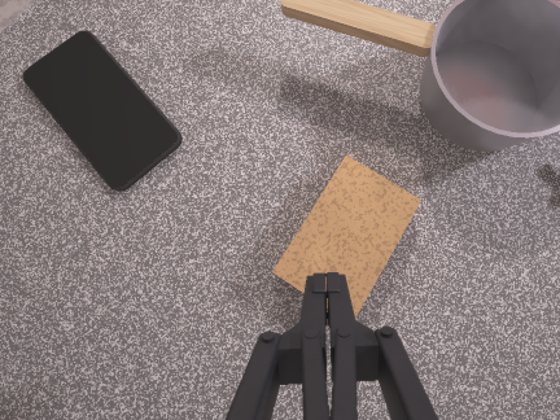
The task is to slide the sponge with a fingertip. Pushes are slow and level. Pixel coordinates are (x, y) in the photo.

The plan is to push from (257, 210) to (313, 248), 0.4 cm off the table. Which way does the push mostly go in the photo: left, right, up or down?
right

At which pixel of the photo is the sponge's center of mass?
(347, 236)

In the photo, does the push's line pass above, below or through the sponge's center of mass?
Below it

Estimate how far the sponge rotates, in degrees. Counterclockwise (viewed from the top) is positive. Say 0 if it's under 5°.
31
